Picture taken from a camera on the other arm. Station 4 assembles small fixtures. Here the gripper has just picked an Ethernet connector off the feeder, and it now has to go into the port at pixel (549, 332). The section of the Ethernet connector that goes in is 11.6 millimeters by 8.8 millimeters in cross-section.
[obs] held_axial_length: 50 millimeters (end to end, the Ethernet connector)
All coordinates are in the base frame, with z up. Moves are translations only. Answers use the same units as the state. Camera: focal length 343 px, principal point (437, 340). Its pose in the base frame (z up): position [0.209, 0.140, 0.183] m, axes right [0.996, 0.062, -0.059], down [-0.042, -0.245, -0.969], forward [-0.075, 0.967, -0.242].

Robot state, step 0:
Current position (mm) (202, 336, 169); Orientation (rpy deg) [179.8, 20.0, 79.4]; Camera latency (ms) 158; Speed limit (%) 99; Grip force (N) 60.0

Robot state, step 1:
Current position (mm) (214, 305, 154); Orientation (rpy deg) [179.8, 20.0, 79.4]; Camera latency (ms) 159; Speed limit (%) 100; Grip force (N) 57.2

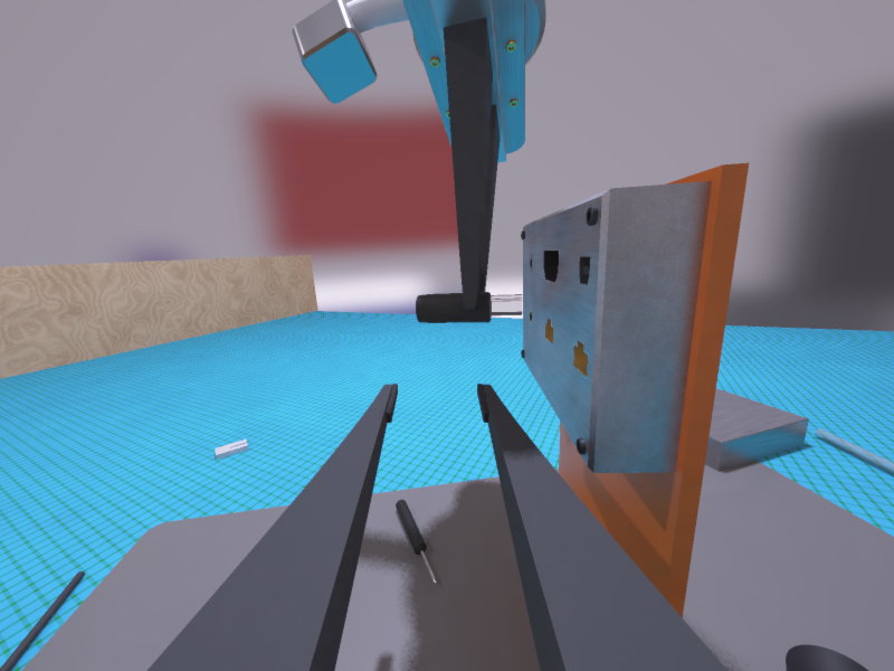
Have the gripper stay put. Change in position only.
(0, 0, 0)
